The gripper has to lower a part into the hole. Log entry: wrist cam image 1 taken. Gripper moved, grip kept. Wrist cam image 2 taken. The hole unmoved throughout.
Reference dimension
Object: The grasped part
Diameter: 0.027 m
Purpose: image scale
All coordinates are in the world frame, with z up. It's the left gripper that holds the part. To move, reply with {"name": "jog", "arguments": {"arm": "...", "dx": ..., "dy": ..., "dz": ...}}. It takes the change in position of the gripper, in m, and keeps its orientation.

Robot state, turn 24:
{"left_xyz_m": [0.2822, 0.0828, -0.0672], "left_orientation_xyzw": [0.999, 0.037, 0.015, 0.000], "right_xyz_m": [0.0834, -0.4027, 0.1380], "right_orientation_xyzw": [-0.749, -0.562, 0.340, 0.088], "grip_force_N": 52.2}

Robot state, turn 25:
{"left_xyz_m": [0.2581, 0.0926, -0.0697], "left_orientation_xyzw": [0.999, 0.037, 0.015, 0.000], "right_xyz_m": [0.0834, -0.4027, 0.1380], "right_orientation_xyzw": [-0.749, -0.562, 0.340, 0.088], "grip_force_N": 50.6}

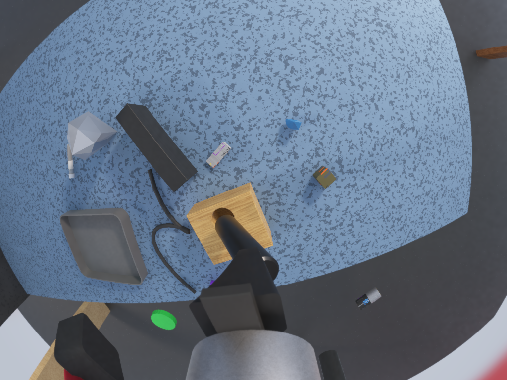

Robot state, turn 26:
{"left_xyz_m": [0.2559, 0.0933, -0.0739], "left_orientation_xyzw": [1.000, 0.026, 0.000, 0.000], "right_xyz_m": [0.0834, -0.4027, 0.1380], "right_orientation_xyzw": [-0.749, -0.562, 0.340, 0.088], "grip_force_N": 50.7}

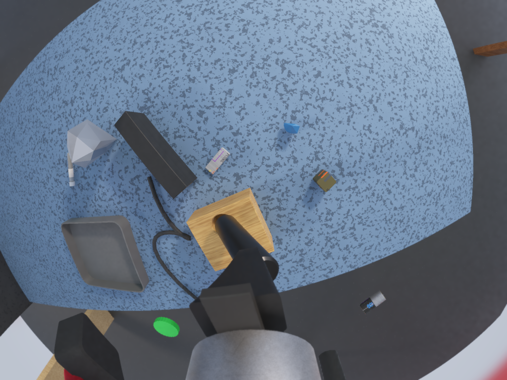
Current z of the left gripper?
-0.0739
